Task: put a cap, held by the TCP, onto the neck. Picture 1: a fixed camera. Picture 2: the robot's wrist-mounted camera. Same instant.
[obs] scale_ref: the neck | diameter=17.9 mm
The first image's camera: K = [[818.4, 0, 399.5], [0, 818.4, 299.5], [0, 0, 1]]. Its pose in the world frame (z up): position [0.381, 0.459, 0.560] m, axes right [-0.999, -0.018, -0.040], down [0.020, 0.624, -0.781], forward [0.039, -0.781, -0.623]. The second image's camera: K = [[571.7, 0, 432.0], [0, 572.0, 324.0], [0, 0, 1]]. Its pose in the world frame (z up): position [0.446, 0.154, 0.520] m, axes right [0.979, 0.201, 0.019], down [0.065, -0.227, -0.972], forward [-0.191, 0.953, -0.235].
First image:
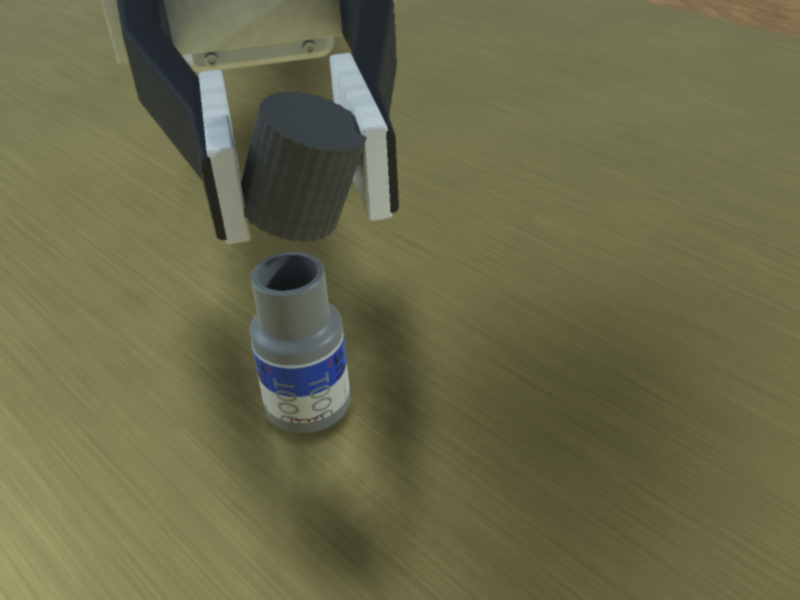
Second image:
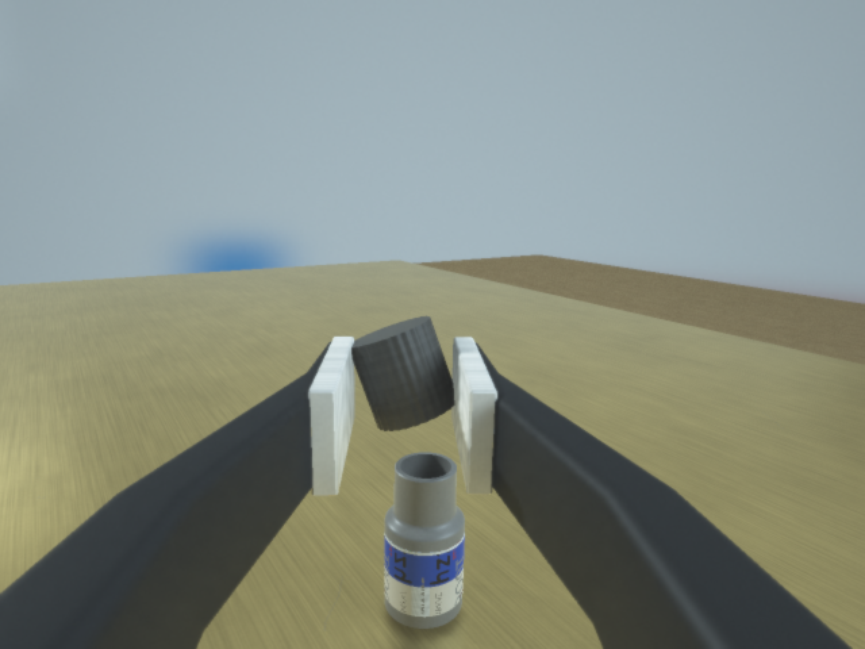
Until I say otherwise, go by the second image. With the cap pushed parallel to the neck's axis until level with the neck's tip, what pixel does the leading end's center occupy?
[417, 467]

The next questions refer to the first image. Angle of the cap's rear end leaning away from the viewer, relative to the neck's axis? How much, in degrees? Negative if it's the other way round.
-5

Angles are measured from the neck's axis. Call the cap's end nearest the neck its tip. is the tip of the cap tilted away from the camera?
yes

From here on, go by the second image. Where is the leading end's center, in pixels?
[418, 411]

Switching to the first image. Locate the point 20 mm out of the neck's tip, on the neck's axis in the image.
[276, 201]

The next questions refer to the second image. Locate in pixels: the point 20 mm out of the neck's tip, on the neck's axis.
[426, 399]

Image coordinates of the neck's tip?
[425, 465]

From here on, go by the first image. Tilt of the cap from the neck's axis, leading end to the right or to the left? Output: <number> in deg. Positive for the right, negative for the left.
-20

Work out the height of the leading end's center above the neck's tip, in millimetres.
16.9 mm

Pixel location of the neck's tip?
[287, 272]

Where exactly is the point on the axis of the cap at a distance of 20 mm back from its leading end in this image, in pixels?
[309, 135]

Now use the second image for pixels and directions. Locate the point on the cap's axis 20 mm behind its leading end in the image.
[393, 344]

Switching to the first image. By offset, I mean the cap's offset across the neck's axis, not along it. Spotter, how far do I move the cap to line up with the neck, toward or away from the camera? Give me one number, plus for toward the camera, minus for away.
+1.1 mm

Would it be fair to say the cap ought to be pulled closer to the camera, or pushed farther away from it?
pulled

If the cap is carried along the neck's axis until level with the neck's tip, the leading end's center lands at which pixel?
[297, 268]

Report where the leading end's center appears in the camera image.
[288, 209]

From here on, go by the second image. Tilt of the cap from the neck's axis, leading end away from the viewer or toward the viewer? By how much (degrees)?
toward, 5°

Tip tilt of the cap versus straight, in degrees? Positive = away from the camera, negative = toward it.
-5°
